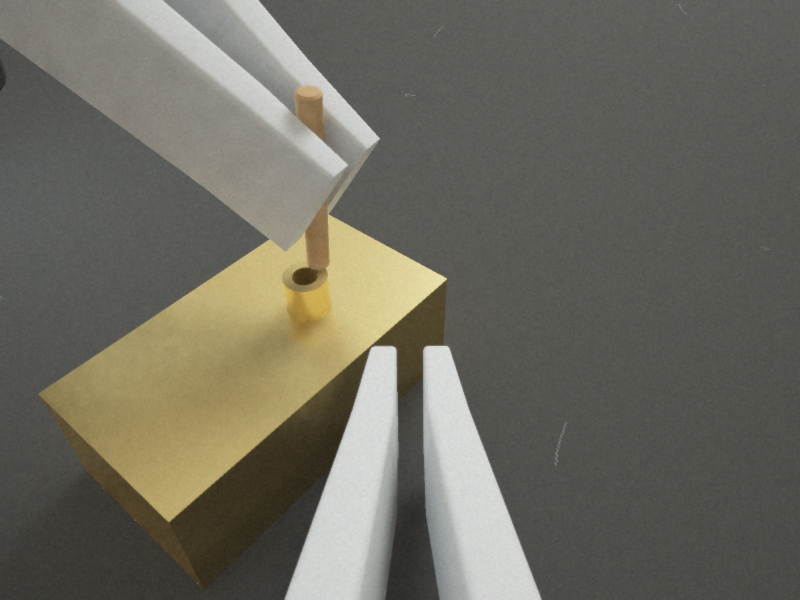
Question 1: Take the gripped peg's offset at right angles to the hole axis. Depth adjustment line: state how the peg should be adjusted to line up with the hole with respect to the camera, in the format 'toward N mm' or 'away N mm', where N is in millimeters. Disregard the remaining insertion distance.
toward 3 mm
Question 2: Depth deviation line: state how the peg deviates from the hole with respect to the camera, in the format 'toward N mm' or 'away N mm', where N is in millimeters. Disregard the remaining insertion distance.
away 3 mm
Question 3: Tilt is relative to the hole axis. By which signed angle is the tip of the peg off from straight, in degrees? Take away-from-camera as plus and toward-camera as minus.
+2.2°
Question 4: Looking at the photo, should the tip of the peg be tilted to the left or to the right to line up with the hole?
To the right.
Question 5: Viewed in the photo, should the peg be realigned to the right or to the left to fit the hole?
Left
